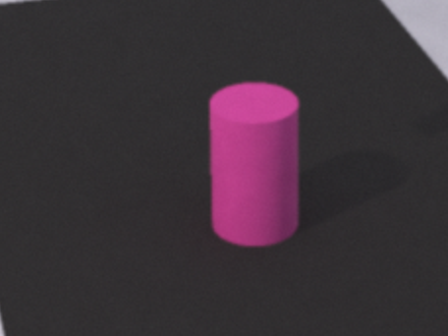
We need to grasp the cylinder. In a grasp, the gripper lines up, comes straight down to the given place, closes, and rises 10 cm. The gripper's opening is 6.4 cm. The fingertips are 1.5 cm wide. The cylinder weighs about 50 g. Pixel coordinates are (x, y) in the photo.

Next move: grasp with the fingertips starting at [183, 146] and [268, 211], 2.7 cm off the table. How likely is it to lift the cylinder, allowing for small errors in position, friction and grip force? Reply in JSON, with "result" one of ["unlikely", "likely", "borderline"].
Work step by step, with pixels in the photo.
Way in: clear.
The fingers overlap it by 2.9 cm from their tips.
They meet a corner or a slope.
That's too steep for friction to hold.
Answer: {"result": "unlikely"}
